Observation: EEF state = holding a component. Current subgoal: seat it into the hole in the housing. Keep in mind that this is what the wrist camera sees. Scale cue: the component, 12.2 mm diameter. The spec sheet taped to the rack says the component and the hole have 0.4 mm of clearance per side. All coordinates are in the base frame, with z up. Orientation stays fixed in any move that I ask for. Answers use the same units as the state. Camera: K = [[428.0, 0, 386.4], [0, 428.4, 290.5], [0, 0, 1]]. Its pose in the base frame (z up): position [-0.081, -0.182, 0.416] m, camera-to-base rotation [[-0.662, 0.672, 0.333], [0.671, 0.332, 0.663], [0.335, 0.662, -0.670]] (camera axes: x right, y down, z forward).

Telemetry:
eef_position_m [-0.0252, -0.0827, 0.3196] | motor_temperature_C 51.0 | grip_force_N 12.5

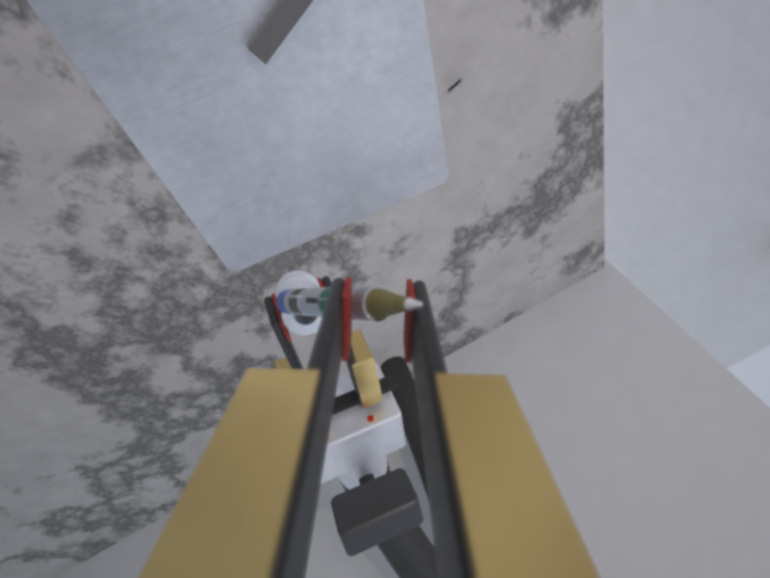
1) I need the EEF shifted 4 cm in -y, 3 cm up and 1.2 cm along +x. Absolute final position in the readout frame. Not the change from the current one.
[-0.0132, -0.1227, 0.3496]
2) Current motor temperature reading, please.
51.0 C
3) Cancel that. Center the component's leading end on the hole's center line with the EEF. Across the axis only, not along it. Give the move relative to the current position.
[0.0012, 0.0116, 0.0053]
